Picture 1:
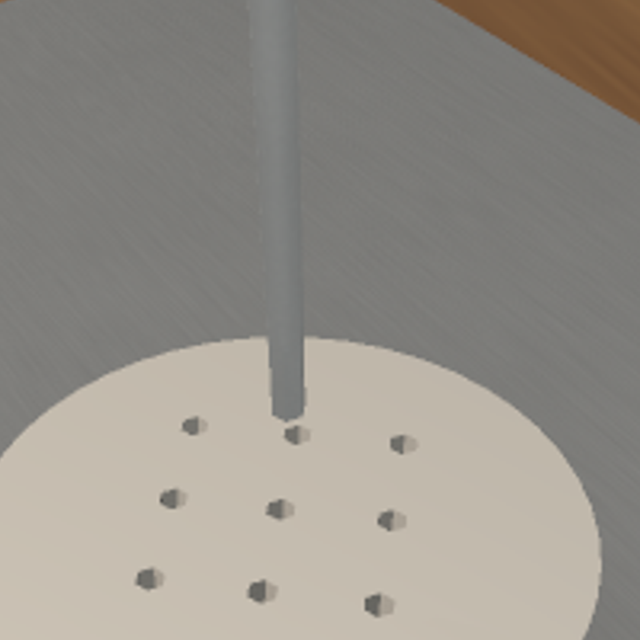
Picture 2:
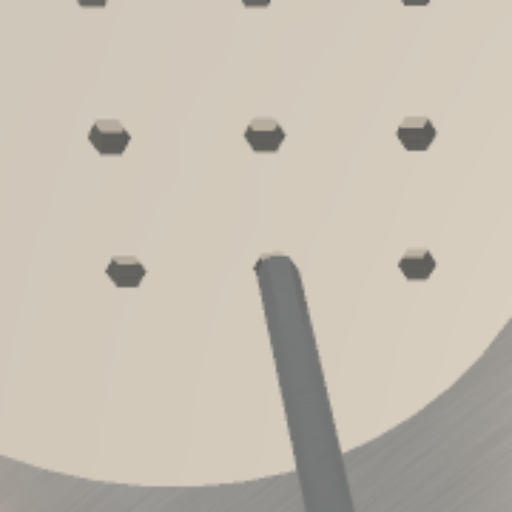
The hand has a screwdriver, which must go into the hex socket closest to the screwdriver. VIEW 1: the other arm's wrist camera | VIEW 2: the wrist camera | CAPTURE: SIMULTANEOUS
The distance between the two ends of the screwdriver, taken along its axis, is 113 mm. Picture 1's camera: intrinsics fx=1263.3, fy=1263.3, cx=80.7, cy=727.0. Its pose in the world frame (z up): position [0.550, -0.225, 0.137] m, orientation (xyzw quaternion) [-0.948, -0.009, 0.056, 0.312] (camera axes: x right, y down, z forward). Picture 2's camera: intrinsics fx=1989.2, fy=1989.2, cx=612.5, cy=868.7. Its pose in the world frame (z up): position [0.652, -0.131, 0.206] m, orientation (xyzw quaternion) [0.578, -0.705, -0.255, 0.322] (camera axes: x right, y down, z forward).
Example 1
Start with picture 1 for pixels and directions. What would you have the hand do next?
Swing the screwdriver's tail end 3° right and 4° farther from the camera, pivoting on its leading end. Shift the screwdriver 2 mm left. Then slide it straight in.
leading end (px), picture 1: (288, 411)
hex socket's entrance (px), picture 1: (262, 591)
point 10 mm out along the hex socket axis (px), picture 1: (263, 536)
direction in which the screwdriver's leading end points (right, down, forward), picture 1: [0.17, 0.54, 0.83]
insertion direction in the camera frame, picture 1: [0.10, 0.59, 0.80]
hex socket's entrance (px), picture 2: (264, 135)
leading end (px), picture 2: (277, 271)
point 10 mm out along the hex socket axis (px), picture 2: (269, 185)
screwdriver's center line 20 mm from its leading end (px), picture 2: (307, 409)
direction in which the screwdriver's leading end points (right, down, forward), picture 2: [-0.23, -0.76, 0.61]
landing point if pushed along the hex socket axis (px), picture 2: (263, 112)
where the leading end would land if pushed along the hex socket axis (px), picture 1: (281, 594)

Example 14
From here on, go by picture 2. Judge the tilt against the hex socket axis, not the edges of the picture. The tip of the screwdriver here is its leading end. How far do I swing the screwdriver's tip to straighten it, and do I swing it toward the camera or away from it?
3°, away from the camera
